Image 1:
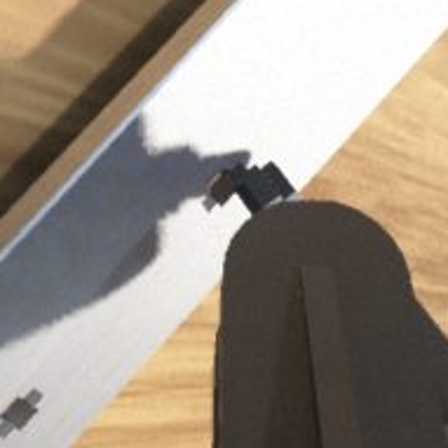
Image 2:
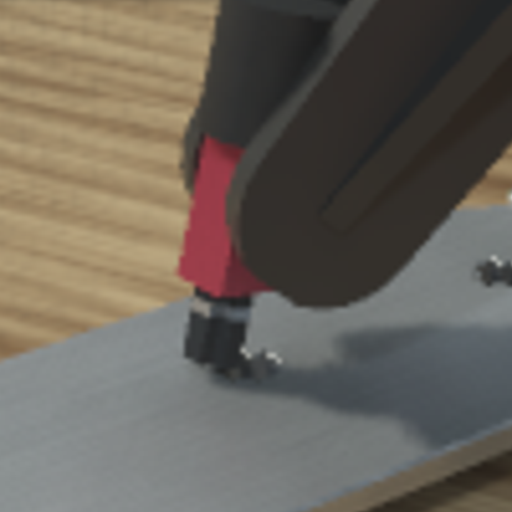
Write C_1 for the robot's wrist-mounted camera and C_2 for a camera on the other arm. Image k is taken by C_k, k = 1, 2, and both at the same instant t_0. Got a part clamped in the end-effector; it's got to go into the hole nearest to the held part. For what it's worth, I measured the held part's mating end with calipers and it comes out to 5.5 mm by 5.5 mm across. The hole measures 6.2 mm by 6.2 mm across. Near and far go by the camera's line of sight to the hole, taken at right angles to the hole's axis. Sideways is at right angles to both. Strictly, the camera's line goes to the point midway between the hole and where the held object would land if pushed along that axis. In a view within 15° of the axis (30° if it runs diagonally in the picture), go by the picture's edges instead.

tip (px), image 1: (255, 177)
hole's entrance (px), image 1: (223, 187)
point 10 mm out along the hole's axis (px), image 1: (290, 240)
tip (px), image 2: (210, 358)
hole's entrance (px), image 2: (249, 365)
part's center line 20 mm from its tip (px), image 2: (251, 160)
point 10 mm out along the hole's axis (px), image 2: (246, 272)
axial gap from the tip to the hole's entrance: 1.3 mm
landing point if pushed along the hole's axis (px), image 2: (211, 370)
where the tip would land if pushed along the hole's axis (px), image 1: (247, 171)
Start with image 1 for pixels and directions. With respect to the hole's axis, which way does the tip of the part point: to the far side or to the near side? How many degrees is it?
4° to the far side
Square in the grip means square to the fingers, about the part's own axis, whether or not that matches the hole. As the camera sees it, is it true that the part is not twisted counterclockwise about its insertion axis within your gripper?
No
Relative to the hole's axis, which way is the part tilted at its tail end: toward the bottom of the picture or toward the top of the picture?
down
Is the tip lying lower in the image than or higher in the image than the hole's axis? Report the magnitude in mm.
3.1 mm higher
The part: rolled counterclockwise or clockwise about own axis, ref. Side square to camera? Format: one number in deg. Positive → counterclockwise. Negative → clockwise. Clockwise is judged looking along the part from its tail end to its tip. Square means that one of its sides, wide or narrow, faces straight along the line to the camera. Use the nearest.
4
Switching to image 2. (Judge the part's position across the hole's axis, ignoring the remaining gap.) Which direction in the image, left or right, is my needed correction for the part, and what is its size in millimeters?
Right, 3.7 mm
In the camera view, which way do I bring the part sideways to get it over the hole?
To the right
